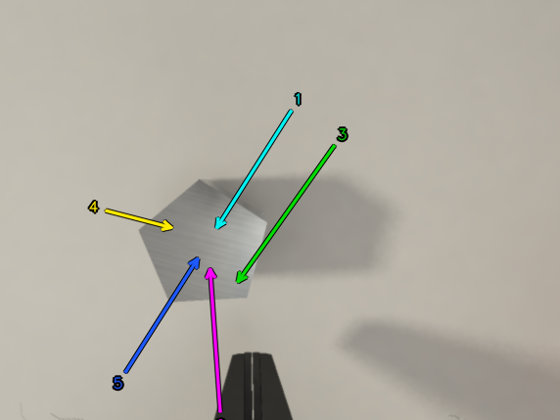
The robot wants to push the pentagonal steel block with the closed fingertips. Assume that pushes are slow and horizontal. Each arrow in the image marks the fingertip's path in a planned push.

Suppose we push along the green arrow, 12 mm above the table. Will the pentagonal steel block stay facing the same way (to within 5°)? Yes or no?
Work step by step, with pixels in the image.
The push goes from [334, 145] to [238, 281].
In the image, it goes mostly down.
The center of mass is at [209, 239].
The push's line passes right of the center of mass.
Pushing down, right of the center of mass, turns it clockwise.
Answer: No
